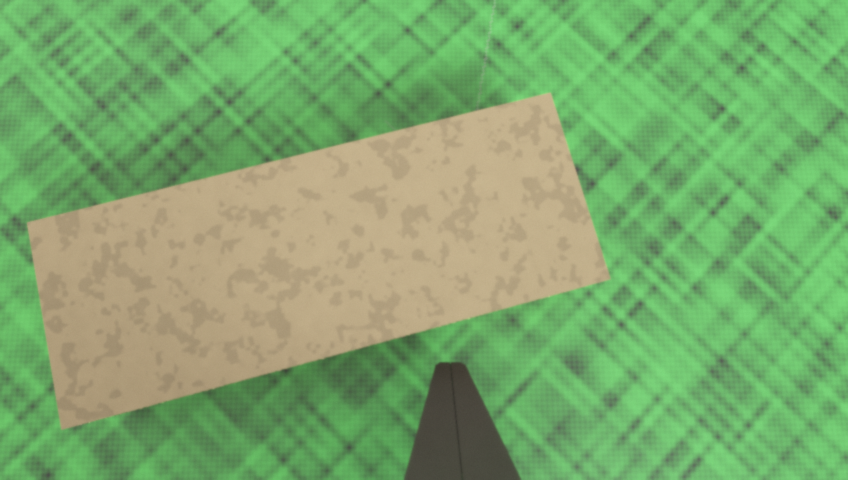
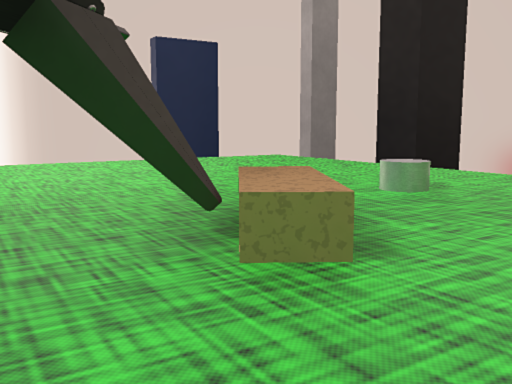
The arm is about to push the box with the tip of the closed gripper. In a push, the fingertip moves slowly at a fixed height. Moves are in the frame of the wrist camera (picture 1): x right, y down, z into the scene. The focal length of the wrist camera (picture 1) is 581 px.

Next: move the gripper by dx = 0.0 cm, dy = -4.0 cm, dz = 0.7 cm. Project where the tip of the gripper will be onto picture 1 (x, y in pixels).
(447, 203)

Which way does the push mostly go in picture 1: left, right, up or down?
up

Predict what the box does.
It slides, and turns counterclockwise by about 25° (seen from above).

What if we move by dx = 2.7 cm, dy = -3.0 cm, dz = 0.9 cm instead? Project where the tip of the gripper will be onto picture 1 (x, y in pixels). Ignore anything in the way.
(552, 244)

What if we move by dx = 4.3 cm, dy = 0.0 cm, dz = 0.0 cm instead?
(629, 371)

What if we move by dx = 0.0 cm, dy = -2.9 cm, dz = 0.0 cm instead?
(449, 249)

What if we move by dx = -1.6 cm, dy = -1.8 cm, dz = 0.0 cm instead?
(382, 296)
